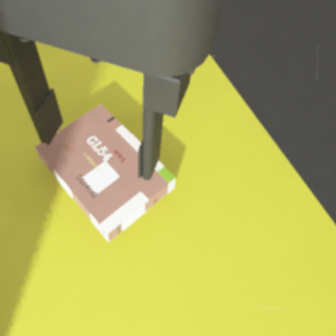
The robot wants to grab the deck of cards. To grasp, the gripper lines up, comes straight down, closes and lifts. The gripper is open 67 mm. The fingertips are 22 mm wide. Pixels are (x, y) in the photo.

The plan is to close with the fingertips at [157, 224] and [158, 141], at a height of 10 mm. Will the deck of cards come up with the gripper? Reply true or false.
false
